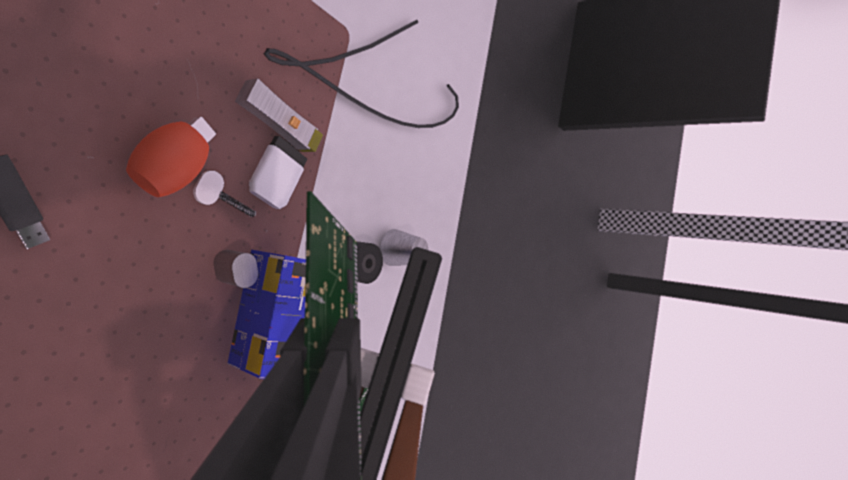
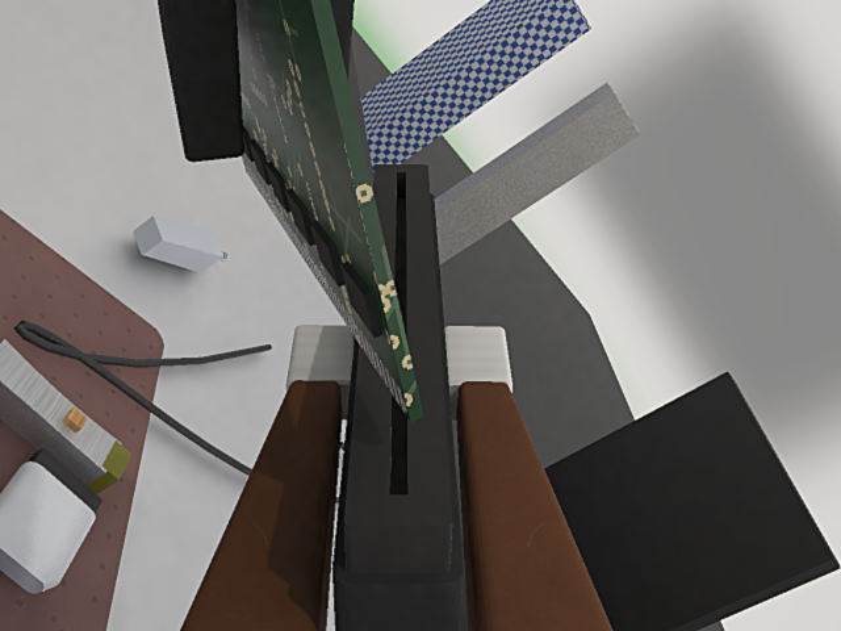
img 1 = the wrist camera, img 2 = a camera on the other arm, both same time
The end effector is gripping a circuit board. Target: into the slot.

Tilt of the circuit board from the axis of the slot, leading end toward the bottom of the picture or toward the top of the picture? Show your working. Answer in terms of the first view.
Leading end at [357, 356]
50 mm back along its center line: [313, 343]
If it were straight, that would be at [344, 351]
The difference has a component of 7.9 px toward the top of the picture
At about 3.27 px/mm, that's 7.9 / 3.27 = 2.4 mm
Its back end leans asin(2.4 / 50) = 3° that way, so its leading end points toward the bottom of the picture
Answer: down
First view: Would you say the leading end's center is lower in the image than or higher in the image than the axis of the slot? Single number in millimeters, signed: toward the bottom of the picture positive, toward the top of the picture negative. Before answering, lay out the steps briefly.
Leading end at [357, 356], slot at [390, 372]
Gap along the axis ≈ 3.2 mm
Pushed straight in, it lands at [357, 357]
Its miss has a component of 15.0 px toward the top of the picture
Scale that way ≈ 2.5 px/mm
Offset = 15.0 / 2.5 = 6.0 mm
Answer: -6.0
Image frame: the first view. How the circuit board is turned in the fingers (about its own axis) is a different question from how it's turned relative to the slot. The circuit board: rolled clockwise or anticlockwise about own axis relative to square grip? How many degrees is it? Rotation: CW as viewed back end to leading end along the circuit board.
anticlockwise, 3°
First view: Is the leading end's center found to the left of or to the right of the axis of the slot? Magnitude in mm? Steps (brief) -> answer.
Leading end at [357, 356], slot at [390, 372]
Gap along the axis ≈ 3.2 mm
Pushed straight in, it lands at [357, 357]
Its miss has a component of 33.2 px to the left
Scale that way ≈ 2.43 px/mm
Offset = 33.2 / 2.43 = 13.7 mm
Answer: left, 13.7 mm
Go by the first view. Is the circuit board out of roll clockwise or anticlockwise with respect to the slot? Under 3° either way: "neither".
anticlockwise
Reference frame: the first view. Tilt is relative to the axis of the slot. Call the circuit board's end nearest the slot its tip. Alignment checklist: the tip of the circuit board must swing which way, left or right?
left
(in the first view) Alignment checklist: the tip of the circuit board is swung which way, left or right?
right
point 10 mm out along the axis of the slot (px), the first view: [390, 372]
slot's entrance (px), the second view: [400, 282]
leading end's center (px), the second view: [308, 258]
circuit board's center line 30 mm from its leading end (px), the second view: [256, 73]
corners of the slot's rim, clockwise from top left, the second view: [396, 175], [406, 176], [407, 481], [390, 481]
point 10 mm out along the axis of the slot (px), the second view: [401, 225]
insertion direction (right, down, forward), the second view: [-0.02, 0.86, 0.50]
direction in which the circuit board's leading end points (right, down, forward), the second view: [0.18, 0.84, 0.51]
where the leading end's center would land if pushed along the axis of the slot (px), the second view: [309, 276]
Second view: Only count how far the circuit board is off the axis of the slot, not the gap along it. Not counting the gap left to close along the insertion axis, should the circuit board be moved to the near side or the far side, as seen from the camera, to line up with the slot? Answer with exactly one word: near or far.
near
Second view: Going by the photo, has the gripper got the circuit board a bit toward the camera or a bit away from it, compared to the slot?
A bit away from the camera, 2.8 mm.
